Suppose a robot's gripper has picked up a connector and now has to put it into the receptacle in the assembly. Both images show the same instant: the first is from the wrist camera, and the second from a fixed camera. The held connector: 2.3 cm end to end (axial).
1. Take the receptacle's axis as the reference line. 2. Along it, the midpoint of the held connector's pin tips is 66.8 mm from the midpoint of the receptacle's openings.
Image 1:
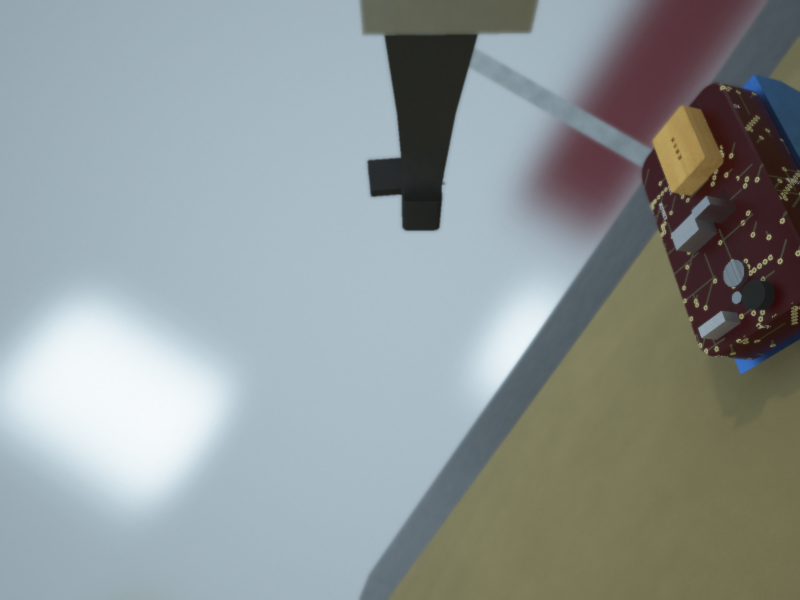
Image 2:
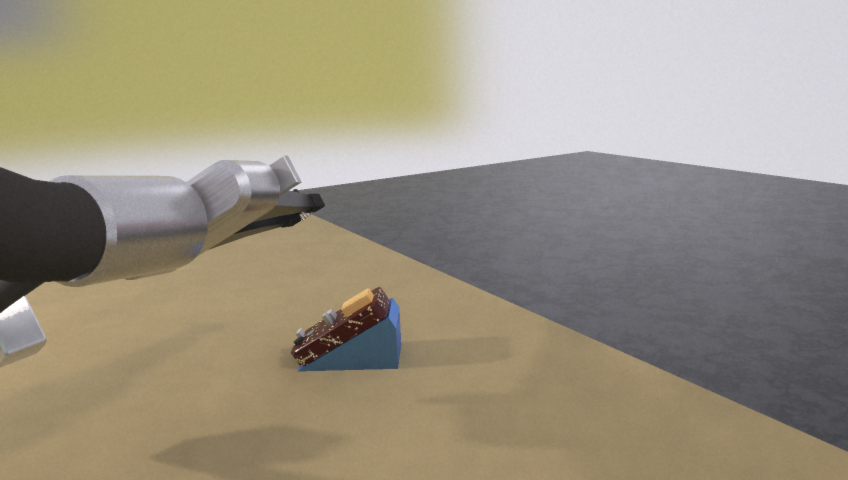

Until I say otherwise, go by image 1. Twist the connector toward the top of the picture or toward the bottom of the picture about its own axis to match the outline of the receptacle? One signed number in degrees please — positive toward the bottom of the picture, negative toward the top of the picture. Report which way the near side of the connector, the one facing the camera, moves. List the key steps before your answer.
Across its tip, its midline runs from (441, 161) to (445, 184)
Matched to the receptacle, that would run from (441, 162) to (445, 182)
So it's rolled about 9° toward the bottom of the picture
=> -9
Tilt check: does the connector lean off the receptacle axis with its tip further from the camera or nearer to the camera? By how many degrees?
7° nearer
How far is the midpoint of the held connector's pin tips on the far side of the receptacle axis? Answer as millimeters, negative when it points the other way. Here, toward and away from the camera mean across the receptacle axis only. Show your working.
Image 1: tip at (443, 172), receptacle at (675, 148)
Image 2: tip at (307, 217), receptacle at (354, 298)
Let g be the gap along the axis, d the offset away from image 1's camera, and s the offset downward in image 1
s ≈ 19.6 mm
In image 1 it looks 61.9 mm out along the axis: 0.81 g + 0.58 d - 0.03 s = 61.9
In image 2 it looks 4.9 mm across the axis (right is positive): 0.91 d - 0.41 s = 4.9
Solving: g = 67.0 mm, d = 14.2 mm
=> +14.2
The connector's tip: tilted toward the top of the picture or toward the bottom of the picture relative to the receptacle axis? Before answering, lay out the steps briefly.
Tip at (443, 172)
20 mm back along its center line: (378, 177)
If it were straight, that would be at (380, 161)
The difference has a component of 16.4 px toward the bottom of the picture
At about 3.37 px/mm, that's 16.4 / 3.37 = 4.9 mm
Its back end leans asin(4.9 / 20) = 14° that way, so its tip points toward the top of the picture
=> Up
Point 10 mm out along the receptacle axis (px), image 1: (647, 142)
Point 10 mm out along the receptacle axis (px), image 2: (347, 287)
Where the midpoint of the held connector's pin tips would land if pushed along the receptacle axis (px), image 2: (356, 289)
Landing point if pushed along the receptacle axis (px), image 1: (632, 205)
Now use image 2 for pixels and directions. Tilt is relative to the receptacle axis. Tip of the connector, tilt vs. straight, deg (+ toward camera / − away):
16°
